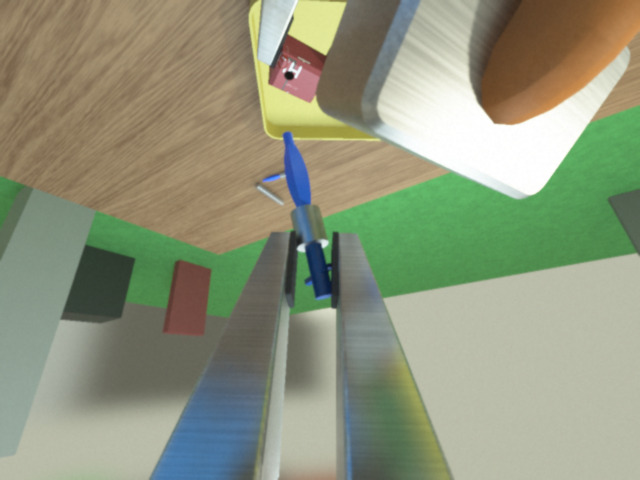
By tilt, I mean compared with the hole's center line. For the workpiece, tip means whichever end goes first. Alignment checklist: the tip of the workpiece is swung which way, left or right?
left
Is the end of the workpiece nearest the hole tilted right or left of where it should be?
left
